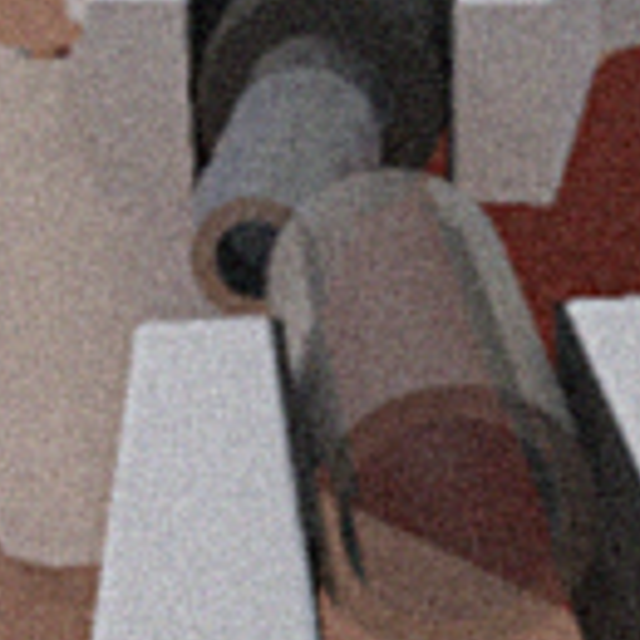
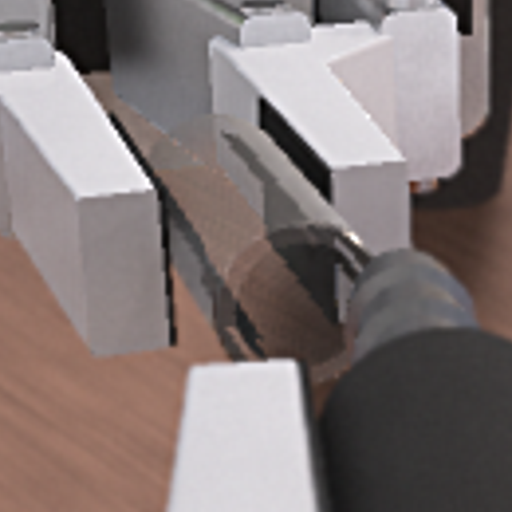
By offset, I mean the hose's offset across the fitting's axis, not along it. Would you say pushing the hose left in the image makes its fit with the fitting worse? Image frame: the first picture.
No
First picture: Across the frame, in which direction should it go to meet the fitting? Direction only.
left
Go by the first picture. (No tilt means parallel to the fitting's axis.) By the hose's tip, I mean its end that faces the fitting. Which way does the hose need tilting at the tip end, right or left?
Right
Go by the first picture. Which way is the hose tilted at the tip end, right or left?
Left
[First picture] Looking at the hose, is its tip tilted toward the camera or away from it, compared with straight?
away
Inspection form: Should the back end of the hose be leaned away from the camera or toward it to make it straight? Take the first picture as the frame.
The back end should be leaned 5° away from the camera.
